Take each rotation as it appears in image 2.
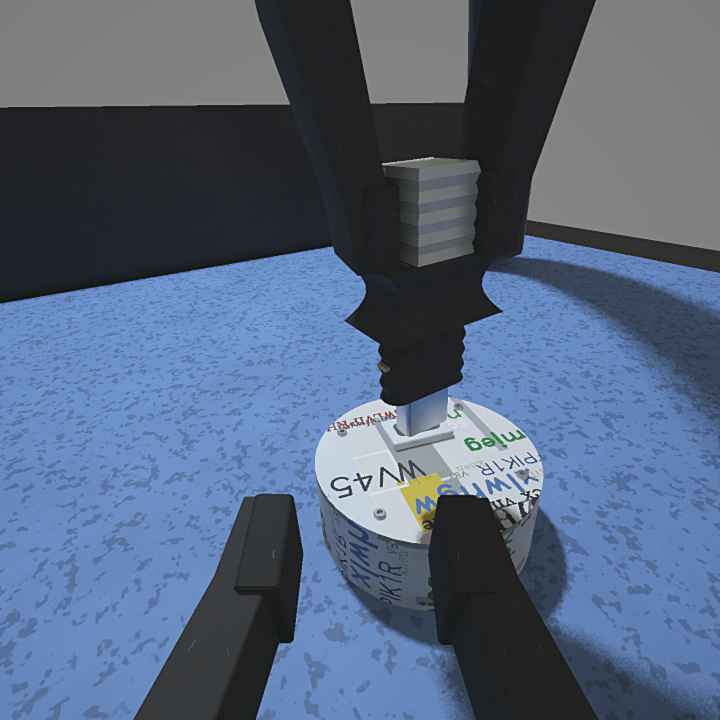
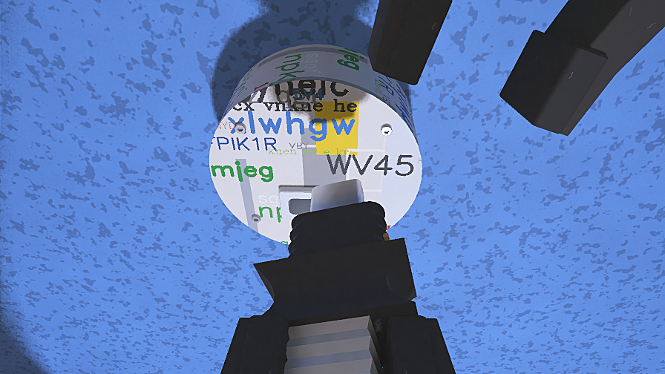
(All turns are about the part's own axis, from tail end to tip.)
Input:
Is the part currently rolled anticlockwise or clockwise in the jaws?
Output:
anticlockwise

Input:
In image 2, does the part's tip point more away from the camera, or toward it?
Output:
away
